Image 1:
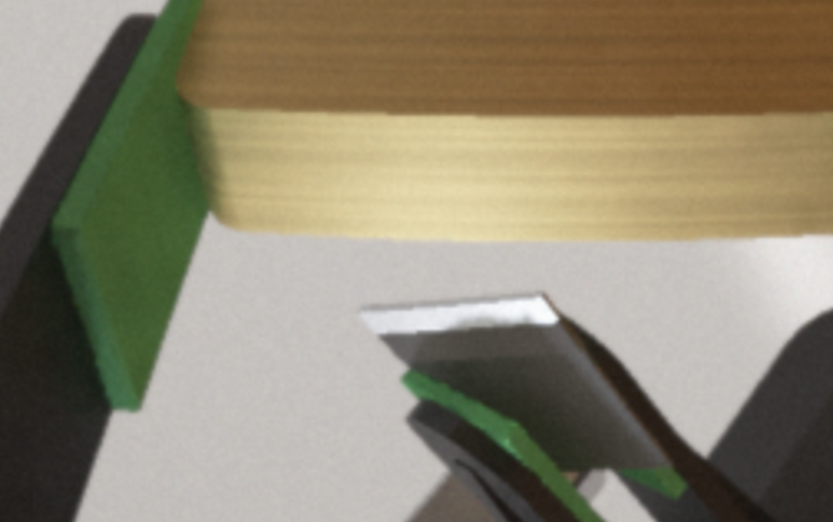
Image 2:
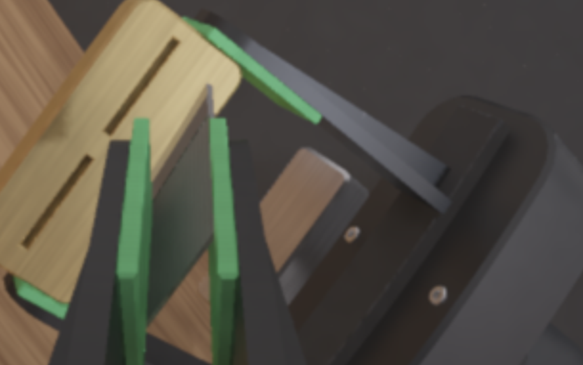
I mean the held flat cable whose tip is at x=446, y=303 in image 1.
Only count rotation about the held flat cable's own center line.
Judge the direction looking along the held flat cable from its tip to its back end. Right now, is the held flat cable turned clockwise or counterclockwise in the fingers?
counterclockwise
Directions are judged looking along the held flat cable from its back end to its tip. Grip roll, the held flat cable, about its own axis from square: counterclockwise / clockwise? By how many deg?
clockwise, 28°
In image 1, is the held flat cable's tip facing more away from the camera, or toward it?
toward
